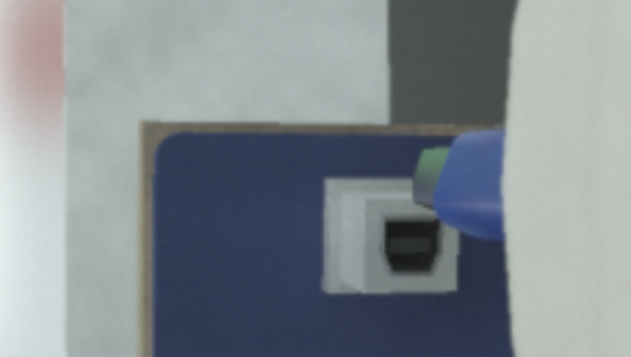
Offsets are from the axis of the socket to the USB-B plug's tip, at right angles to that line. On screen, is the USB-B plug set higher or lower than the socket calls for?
higher
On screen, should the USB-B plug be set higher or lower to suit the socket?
lower
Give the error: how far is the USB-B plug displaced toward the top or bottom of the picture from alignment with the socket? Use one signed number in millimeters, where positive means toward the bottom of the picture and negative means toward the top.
-9.4 mm
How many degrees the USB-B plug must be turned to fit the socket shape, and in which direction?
21.9° counterclockwise
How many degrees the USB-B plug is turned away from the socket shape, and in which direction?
21.9° clockwise
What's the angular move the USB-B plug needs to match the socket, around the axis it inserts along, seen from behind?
21.9 degrees counterclockwise
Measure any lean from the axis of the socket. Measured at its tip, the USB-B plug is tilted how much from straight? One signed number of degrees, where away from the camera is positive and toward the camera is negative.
-2.5°
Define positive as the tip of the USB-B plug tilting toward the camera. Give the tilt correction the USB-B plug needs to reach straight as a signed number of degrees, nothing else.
-2.5
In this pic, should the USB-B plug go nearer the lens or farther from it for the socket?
Farther
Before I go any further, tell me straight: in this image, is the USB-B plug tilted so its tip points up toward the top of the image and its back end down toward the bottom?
No
